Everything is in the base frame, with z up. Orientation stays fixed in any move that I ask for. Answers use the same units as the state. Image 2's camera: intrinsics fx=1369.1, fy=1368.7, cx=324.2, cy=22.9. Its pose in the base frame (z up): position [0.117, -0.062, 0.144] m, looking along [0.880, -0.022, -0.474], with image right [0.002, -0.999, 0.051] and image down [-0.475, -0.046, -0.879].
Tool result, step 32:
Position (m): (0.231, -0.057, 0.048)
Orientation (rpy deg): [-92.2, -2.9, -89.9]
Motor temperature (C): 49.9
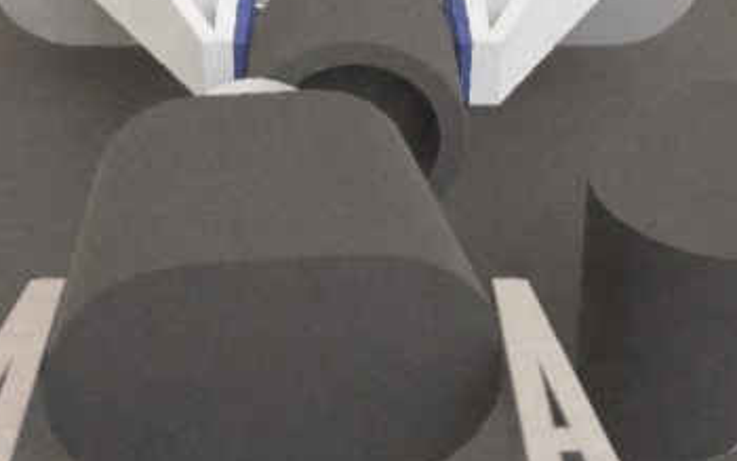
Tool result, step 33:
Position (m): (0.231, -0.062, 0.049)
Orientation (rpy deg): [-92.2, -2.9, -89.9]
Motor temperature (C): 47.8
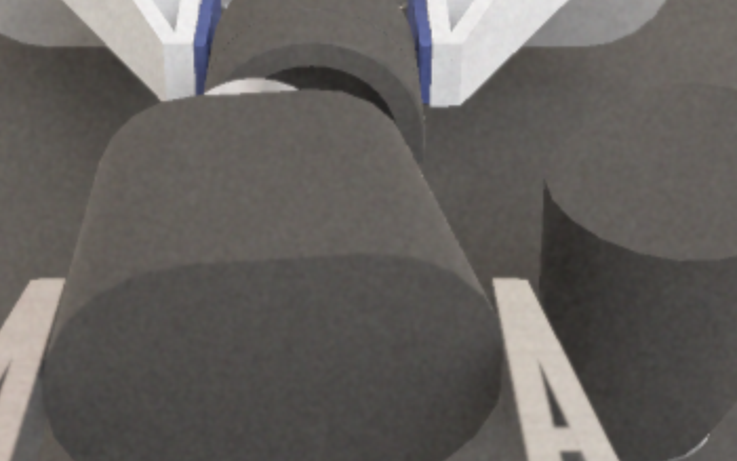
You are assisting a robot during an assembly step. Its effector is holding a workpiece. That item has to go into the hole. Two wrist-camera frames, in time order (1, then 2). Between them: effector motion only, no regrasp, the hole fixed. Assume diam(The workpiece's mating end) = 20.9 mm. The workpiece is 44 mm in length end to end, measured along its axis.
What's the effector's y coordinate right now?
-0.062
